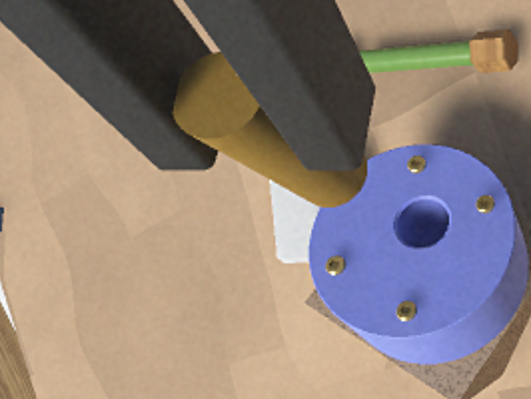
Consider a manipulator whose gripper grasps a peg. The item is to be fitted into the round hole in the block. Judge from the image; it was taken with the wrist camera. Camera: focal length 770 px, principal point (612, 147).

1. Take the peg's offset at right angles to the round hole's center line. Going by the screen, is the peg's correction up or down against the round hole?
The correction is up on the screen.

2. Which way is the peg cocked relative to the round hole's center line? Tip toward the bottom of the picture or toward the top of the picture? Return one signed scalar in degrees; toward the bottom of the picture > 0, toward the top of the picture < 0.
-9

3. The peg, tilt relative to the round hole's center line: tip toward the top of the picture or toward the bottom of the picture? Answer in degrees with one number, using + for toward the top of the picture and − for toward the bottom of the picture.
9

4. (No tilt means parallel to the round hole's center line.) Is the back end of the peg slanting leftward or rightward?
It slants leftward.

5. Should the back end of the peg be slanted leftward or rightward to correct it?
It should be slanted rightward.

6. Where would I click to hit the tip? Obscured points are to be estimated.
(332, 173)

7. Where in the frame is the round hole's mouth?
(422, 221)

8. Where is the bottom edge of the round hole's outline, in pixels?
(419, 246)

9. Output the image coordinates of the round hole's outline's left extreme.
(396, 222)

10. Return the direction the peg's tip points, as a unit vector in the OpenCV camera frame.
[0.08, 0.32, 0.94]

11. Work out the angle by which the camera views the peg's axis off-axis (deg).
30

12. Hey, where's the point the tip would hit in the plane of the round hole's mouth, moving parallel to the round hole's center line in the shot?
(415, 277)

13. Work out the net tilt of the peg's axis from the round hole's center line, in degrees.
9
